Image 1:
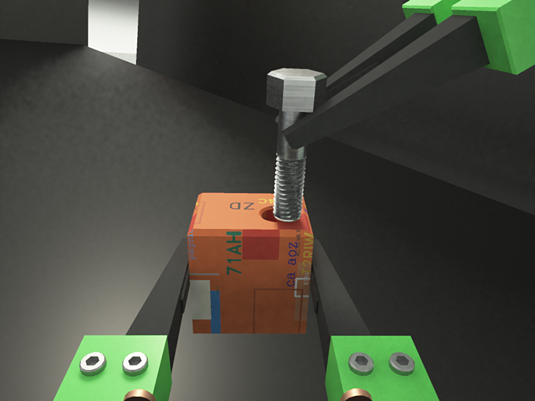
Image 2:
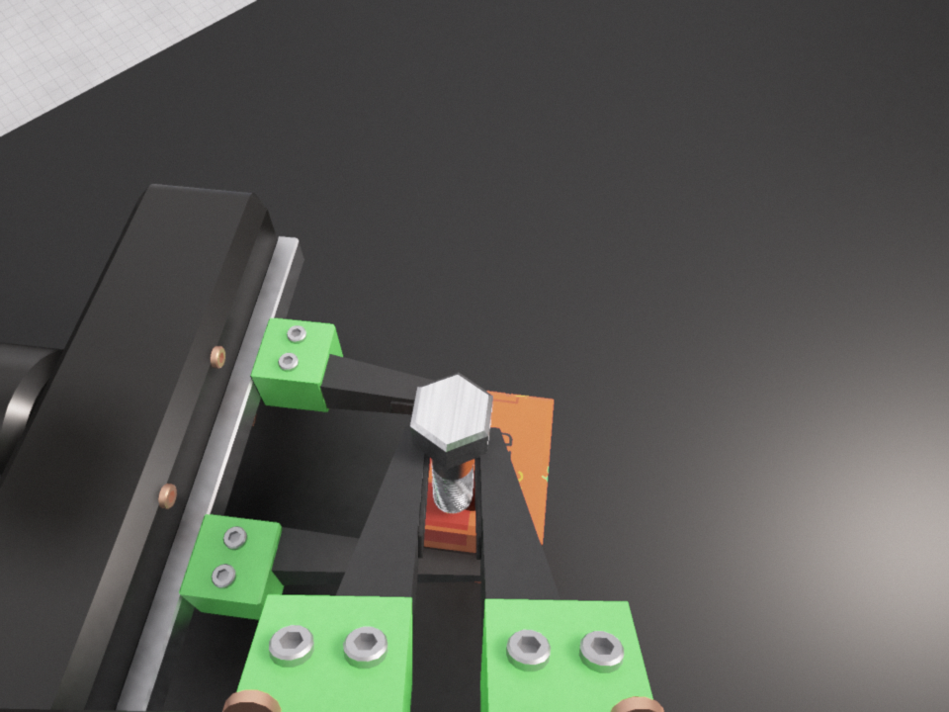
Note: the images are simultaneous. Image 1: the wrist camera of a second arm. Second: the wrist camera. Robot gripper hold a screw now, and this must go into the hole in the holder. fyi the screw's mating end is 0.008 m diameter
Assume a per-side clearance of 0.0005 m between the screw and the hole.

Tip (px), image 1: [287, 216]
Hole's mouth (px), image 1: [277, 213]
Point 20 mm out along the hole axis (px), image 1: [279, 146]
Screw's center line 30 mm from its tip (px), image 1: [294, 108]
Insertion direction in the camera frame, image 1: [-0.02, 0.90, 0.43]
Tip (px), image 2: [452, 495]
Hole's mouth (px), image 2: [472, 488]
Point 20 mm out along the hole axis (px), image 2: [475, 447]
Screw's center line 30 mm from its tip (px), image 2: [452, 432]
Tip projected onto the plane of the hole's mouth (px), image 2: [452, 498]
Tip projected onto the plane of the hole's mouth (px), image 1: [286, 219]

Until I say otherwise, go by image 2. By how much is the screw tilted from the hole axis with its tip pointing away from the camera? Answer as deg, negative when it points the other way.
1

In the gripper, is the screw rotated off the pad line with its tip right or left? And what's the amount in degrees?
Right, 1°

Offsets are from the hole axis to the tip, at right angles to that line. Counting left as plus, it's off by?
3.9 mm

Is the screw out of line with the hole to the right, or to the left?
left

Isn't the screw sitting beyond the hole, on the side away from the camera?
No

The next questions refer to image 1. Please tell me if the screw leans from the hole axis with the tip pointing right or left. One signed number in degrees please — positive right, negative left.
-1

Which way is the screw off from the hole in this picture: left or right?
right
